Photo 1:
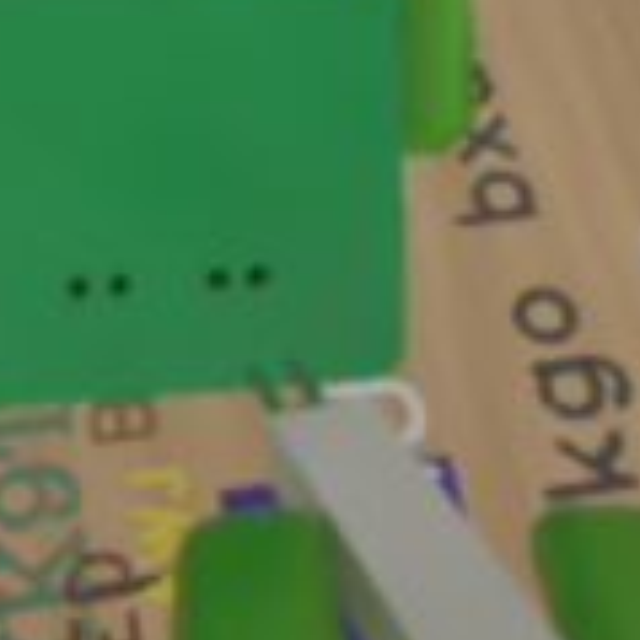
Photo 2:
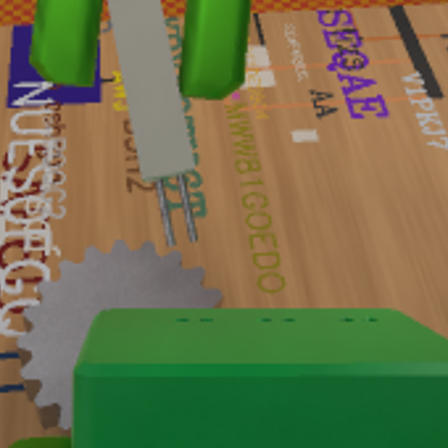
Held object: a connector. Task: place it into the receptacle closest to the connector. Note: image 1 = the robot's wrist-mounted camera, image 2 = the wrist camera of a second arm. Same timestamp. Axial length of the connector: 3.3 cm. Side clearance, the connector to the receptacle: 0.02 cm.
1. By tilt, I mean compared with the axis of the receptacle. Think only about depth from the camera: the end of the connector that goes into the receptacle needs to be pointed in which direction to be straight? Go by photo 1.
Away from the camera
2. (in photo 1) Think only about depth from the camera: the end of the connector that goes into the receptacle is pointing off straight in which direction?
Toward the camera
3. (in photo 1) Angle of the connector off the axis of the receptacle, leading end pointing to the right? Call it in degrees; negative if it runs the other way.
-10.2
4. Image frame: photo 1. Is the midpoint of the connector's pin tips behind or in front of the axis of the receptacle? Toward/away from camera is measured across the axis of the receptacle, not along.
Behind
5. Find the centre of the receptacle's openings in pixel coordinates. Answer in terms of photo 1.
(238, 278)
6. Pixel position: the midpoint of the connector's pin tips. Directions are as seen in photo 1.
(271, 368)
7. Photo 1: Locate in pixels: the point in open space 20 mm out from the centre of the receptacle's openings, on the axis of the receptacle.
(279, 421)
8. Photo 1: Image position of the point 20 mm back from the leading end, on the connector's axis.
(410, 571)
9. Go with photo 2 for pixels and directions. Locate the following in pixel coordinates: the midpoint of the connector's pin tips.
(182, 243)
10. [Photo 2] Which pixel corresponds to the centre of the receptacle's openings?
(194, 319)
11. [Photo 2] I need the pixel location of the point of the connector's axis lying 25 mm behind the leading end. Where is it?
(139, 30)
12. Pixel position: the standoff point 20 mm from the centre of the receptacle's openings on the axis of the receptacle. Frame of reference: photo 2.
(194, 131)
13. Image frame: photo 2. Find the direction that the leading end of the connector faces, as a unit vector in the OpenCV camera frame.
[0.20, 0.95, -0.22]
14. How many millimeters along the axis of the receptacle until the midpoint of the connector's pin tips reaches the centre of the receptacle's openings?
8 mm
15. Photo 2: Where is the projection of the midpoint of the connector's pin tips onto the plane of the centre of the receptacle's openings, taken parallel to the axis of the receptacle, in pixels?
(182, 315)
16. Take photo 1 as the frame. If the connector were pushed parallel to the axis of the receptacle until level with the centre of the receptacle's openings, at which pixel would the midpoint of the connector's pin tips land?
(256, 317)
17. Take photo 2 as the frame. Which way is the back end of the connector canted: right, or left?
It's canted left.
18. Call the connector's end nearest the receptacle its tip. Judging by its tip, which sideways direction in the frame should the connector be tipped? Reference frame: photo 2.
Left
